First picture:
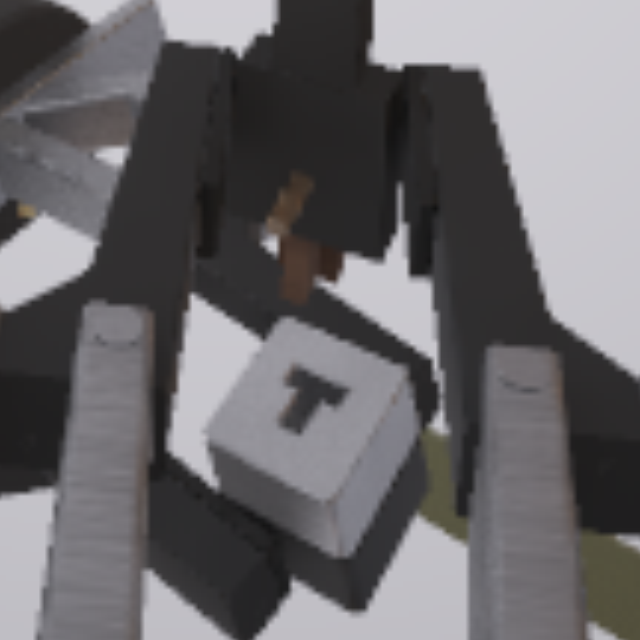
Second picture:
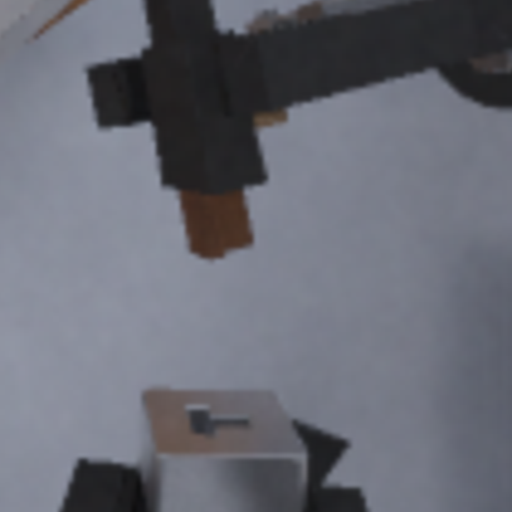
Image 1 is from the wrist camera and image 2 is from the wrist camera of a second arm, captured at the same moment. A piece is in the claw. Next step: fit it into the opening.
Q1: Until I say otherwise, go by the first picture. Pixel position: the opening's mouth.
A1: (305, 401)
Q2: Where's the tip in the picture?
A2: (303, 281)
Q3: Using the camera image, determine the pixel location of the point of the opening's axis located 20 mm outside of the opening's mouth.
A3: (279, 298)
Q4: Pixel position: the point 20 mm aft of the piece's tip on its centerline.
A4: (313, 152)
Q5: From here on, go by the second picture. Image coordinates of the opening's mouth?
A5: (220, 420)
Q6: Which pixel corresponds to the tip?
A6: (225, 250)
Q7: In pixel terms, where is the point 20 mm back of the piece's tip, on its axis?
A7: (200, 121)
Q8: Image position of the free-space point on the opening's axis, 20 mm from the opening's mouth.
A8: (229, 295)
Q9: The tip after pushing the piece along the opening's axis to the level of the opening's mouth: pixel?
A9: (214, 405)
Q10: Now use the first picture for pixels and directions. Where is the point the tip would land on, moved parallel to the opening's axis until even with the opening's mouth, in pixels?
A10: (335, 415)
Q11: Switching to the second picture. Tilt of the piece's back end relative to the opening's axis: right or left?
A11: left
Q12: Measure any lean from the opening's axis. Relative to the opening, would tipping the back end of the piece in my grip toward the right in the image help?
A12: Yes
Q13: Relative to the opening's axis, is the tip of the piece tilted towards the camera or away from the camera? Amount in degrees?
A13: towards, 5 degrees
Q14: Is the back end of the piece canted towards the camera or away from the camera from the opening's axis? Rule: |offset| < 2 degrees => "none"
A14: away
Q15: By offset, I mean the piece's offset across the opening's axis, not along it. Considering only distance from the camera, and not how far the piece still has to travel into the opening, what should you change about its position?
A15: Move it closer to the camera
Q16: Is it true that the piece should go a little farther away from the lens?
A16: No
